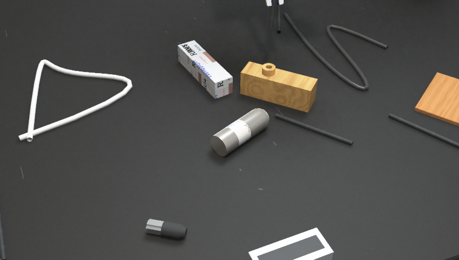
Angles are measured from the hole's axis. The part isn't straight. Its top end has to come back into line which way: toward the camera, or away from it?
toward

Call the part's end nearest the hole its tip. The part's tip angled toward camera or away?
toward

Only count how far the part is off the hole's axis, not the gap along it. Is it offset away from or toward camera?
Away

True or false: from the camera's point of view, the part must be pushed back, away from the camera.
False

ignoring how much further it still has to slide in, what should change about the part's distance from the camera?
make it closer
